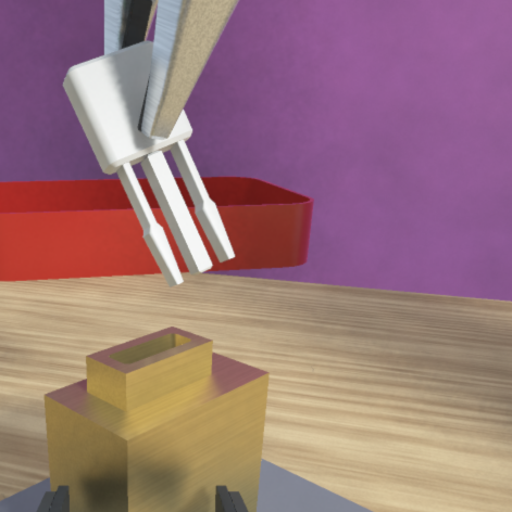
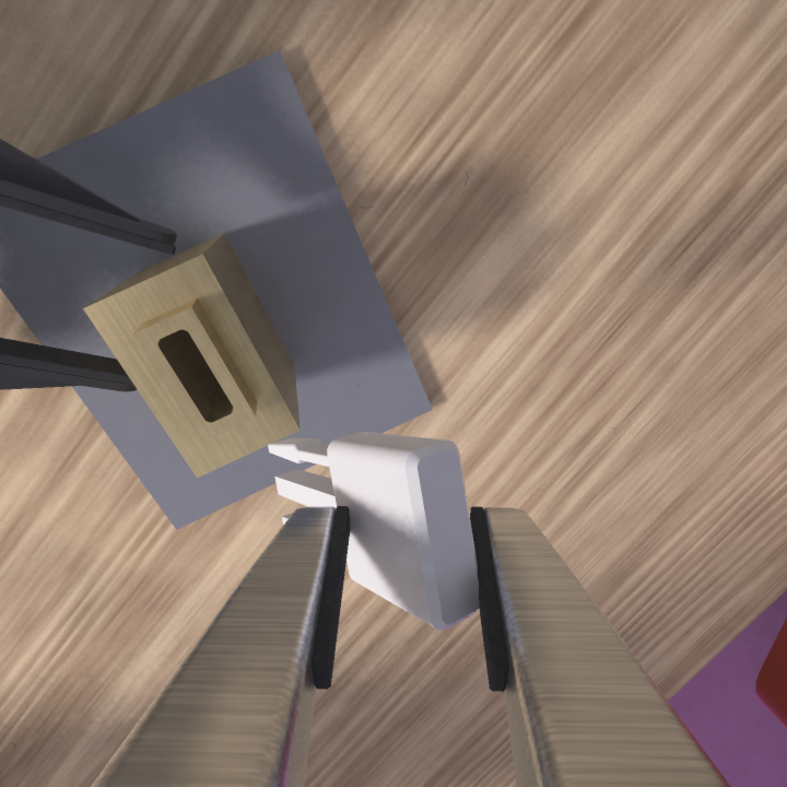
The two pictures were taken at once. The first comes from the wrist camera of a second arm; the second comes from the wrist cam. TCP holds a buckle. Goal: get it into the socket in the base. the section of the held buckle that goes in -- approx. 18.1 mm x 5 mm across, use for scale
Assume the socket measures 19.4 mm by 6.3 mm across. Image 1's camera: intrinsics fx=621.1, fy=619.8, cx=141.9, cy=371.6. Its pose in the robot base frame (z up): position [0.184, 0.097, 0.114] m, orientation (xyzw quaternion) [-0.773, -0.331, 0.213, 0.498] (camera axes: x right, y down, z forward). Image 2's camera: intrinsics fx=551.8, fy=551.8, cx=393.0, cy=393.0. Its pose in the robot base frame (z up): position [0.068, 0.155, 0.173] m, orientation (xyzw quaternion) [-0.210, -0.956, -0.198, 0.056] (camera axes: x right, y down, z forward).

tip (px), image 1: (202, 271)
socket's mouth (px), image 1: (151, 347)
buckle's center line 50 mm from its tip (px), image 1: (109, 65)
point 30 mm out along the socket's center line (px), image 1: (152, 200)
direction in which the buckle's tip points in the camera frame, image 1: [0.43, 0.89, 0.14]
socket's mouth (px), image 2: (197, 377)
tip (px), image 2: (287, 481)
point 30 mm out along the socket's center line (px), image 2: (169, 445)
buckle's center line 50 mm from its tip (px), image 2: (443, 534)
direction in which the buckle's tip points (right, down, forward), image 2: [-0.54, 0.01, 0.84]
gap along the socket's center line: 1.0 cm
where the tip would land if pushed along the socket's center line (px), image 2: (287, 457)
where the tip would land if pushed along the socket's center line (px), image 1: (200, 313)
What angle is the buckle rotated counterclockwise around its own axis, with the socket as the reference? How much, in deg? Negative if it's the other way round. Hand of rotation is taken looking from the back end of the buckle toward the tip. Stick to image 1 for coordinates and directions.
-20
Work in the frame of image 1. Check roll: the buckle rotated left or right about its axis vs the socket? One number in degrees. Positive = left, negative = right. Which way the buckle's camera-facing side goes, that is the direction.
+20
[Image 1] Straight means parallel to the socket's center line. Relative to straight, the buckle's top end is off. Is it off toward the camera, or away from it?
away
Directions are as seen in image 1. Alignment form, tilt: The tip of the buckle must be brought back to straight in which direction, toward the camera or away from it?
The tip must be brought back 14° away from the camera.
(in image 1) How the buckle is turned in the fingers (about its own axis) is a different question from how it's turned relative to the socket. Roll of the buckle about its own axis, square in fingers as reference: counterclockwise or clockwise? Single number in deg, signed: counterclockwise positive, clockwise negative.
+11
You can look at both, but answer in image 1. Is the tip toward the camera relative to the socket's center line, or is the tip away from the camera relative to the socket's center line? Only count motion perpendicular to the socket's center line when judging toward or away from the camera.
away
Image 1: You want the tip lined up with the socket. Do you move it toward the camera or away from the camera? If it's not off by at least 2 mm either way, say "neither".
toward
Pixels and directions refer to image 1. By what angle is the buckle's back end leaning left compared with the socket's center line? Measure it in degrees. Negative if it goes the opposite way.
+26
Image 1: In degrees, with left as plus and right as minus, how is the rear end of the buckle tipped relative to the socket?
+26°
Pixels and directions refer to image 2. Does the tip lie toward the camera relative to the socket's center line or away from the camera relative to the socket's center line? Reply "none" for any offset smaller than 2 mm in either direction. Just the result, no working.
away
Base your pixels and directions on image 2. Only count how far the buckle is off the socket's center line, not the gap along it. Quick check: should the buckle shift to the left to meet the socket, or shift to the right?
It should shift to the left.
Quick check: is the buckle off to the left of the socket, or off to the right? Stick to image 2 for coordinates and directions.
It's off to the right.
